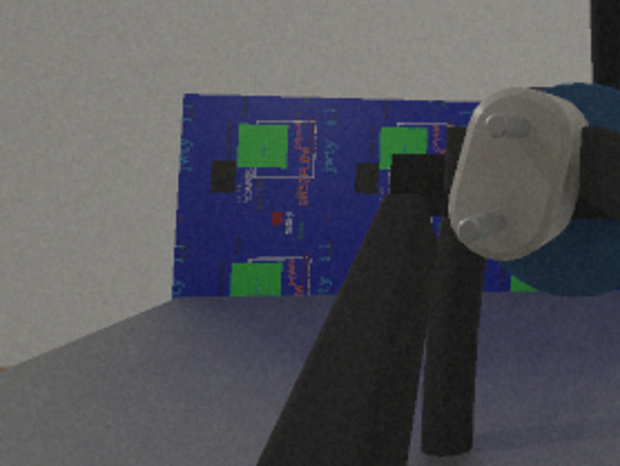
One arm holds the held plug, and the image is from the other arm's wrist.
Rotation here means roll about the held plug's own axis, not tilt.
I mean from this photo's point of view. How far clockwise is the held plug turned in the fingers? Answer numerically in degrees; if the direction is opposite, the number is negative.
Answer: +14.9
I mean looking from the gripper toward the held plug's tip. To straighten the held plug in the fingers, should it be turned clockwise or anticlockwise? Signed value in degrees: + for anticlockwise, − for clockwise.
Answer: -14.9
